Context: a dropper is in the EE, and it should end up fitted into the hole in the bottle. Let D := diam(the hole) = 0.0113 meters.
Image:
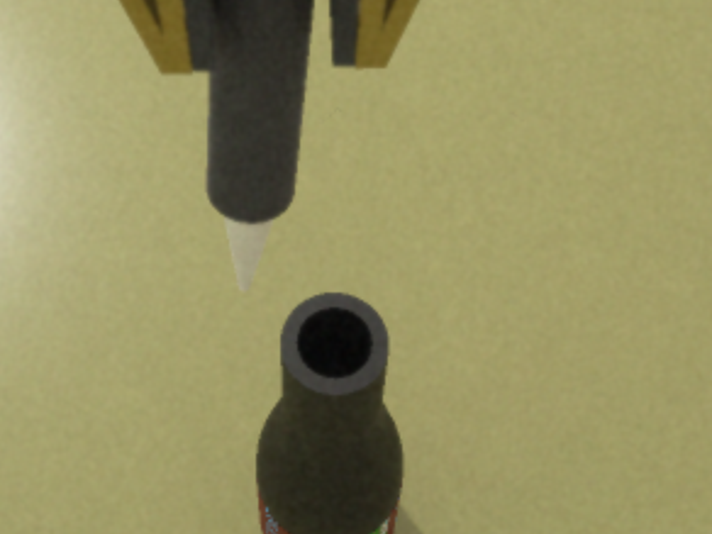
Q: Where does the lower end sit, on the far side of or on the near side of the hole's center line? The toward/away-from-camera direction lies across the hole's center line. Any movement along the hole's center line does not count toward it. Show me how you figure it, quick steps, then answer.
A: Lower end at (244, 286), hole at (334, 342)
Gap along the axis ≈ 22.8 mm
Pushed straight in, it lands at (249, 353)
Its miss has a component of 10.0 px to the near side
Scale that way ≈ 6.34 px/mm
Offset = 10.0 / 6.34 = 1.6 mm
So: near side
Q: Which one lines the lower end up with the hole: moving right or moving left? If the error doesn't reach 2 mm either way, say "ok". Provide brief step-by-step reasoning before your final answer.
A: Lower end at (244, 286), hole at (334, 342)
Gap along the axis ≈ 22.8 mm
Pushed straight in, it lands at (249, 353)
Its miss has a component of 84.9 px left
Scale that way ≈ 6.73 px/mm
Offset = 84.9 / 6.73 = 12.6 mm
So: right
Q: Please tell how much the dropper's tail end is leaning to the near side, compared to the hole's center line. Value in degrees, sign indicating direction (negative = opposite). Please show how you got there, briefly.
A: If it were straight, the dropper would be seen about 26° from end-on
It's seen about 32° from end-on
Its tail end leans 32 - 26 = 6° to the far side, so its lower end points to the near side
So: -6
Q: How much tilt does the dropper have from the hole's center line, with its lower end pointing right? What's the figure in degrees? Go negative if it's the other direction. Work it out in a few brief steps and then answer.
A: Lower end at (244, 286)
50 mm back along its center line: (260, 34)
If it were straight, that would be at (227, 75)
The difference has a component of 32.9 px right
At about 9.38 px/mm, that's 32.9 / 9.38 = 3.5 mm
Its tail end leans asin(3.5 / 50) = 4° that way, so its lower end points left
So: -4
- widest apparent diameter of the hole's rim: 76 px
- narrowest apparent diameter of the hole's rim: 71 px
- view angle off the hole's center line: 24 degrees
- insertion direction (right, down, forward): [0.02, 0.59, 0.81]
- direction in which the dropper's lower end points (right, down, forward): [-0.05, 0.68, 0.73]
